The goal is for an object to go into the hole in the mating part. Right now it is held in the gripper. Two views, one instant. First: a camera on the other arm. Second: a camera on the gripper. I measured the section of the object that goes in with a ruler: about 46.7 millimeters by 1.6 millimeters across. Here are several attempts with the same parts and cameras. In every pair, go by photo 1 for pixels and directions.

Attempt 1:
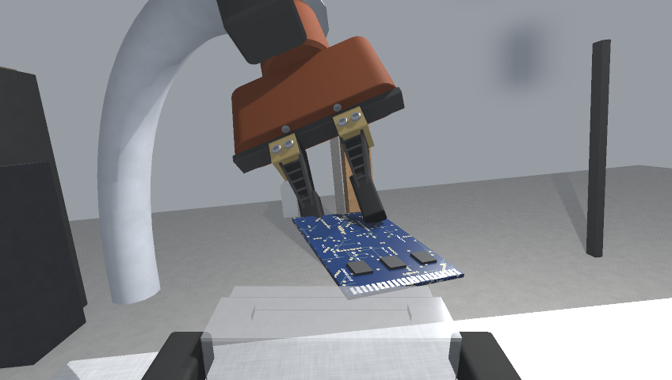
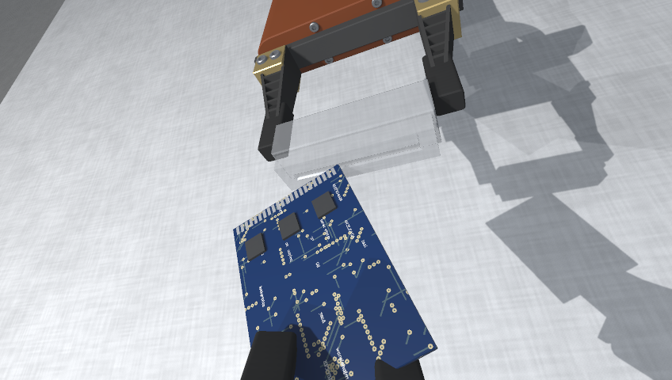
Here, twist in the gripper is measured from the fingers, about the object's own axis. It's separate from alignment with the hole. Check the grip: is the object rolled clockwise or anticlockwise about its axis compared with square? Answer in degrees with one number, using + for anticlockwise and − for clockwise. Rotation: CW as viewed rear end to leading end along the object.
27

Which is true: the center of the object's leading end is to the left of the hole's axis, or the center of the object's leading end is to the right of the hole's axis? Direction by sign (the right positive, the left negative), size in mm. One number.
26.6

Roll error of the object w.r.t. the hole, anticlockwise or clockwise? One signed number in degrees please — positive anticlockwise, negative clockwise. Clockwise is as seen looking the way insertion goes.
3

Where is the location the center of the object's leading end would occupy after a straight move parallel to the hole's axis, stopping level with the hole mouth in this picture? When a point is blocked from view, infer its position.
(417, 303)

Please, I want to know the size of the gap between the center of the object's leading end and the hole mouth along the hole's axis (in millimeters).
9.4

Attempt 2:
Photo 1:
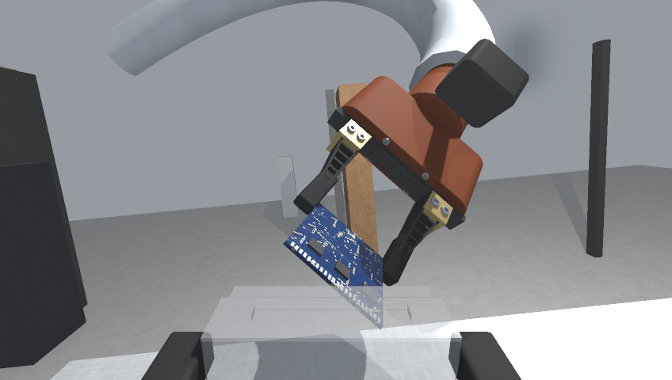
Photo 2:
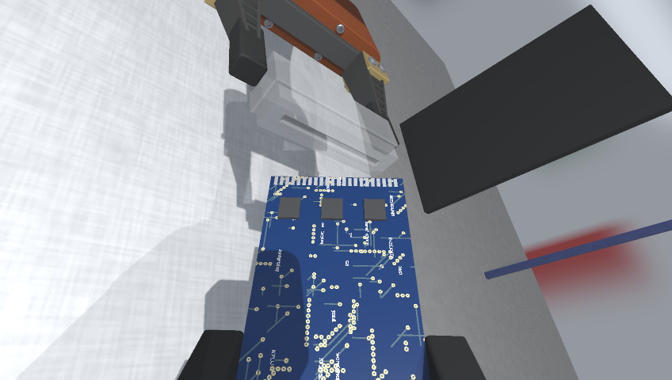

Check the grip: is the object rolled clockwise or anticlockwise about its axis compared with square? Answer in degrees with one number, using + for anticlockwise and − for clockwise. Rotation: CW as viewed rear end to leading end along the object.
0

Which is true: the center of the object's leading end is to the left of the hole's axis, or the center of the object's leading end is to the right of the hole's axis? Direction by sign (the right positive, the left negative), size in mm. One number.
0.5

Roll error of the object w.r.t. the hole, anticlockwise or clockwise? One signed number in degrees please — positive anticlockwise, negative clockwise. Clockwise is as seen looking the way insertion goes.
40

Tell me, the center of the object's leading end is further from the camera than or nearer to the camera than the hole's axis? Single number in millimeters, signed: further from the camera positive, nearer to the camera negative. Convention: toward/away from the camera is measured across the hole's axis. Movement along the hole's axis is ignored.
3.0

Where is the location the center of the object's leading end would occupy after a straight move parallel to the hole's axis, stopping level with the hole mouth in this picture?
(333, 313)

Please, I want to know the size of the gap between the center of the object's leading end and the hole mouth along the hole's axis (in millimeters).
15.2

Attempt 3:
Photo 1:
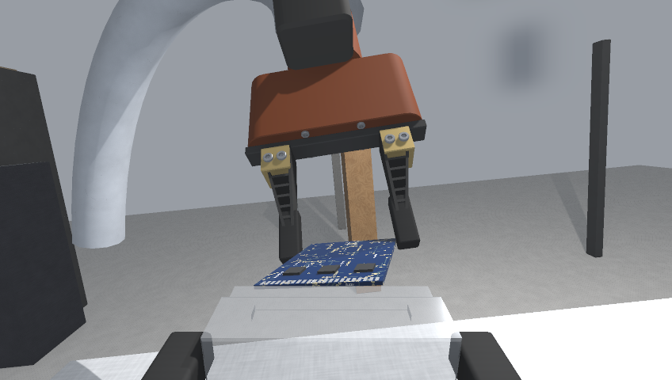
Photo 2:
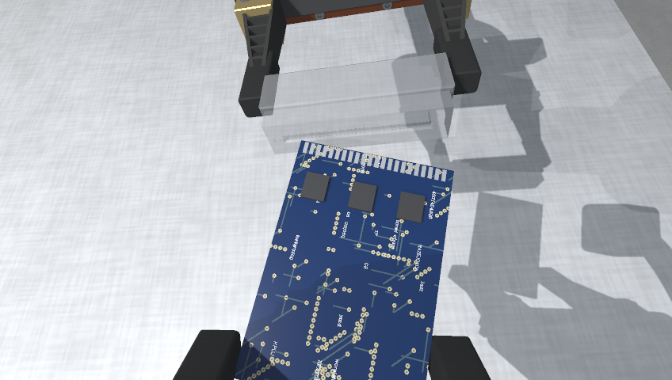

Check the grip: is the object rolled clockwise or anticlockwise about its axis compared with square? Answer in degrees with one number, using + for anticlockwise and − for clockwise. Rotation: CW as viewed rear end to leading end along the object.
2

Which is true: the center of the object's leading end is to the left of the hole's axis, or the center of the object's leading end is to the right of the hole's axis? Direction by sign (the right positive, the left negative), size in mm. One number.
-5.7

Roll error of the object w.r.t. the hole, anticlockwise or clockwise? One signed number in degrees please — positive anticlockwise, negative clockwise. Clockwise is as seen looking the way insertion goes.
-9

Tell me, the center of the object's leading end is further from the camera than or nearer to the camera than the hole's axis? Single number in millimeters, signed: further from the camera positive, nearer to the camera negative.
0.0

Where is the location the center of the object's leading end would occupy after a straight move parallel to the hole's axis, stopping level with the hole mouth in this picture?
(313, 304)

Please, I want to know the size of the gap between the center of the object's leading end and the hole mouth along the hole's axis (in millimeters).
10.5

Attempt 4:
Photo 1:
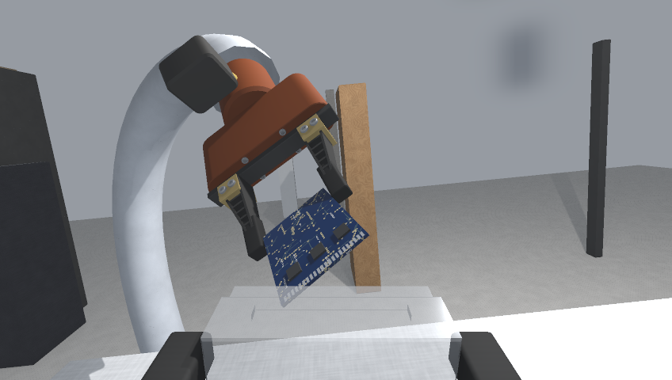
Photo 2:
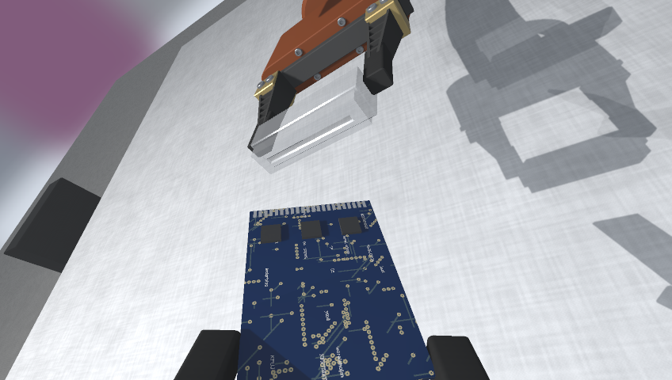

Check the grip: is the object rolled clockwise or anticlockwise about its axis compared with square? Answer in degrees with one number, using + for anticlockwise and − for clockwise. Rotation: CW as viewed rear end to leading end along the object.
0

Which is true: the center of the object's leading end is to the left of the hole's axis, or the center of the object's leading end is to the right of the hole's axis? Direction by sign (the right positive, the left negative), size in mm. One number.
-2.1

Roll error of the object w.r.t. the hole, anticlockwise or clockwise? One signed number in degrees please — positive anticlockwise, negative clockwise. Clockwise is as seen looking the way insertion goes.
-36

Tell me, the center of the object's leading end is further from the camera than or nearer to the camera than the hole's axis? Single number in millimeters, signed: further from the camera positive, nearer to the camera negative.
8.0

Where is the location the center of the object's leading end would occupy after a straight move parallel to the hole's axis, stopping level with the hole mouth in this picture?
(324, 326)

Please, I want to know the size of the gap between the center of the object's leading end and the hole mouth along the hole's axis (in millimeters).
33.6

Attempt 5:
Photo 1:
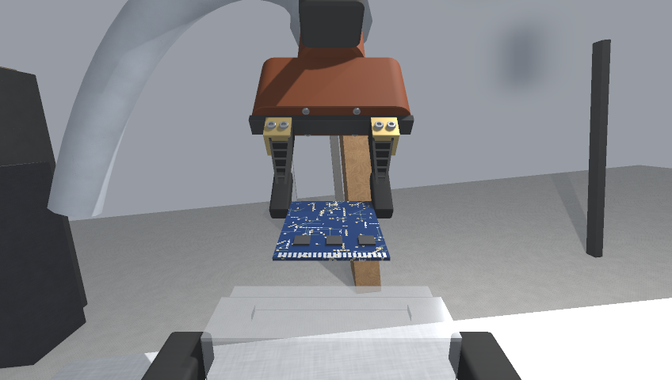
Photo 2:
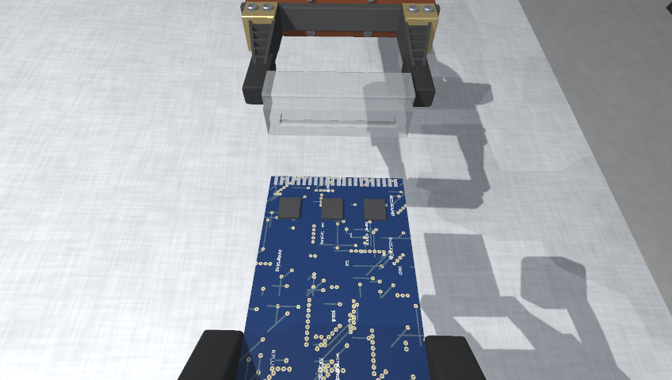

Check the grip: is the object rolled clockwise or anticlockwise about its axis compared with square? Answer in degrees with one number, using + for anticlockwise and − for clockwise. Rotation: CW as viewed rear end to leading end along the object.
0

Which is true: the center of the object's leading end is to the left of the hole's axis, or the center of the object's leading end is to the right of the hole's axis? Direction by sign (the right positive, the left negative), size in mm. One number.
0.0

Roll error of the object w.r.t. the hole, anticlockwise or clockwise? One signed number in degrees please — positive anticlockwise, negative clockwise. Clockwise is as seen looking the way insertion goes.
0

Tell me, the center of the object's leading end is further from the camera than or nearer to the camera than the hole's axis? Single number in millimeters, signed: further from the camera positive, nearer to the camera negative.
0.0

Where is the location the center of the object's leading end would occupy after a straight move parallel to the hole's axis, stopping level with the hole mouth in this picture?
(331, 305)

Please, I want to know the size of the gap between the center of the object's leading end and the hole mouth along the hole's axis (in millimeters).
28.6

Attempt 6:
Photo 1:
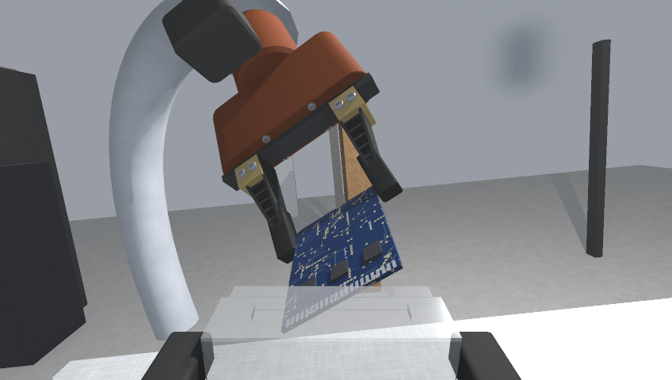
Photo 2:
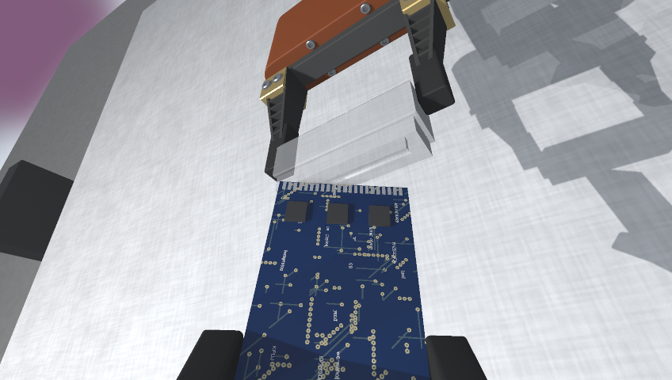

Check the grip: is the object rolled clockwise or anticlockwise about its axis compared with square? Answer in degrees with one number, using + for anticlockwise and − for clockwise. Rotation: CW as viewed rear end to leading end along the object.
0

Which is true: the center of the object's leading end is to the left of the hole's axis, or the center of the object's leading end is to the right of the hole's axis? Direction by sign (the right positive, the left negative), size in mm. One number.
2.7

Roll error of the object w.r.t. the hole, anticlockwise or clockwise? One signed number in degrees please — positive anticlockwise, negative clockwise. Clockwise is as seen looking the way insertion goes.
-34

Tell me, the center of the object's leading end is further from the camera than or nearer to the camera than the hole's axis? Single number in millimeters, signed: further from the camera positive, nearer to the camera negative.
0.9

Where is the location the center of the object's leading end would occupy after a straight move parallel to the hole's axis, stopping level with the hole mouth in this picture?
(339, 307)

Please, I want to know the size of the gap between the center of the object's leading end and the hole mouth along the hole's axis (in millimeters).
3.3
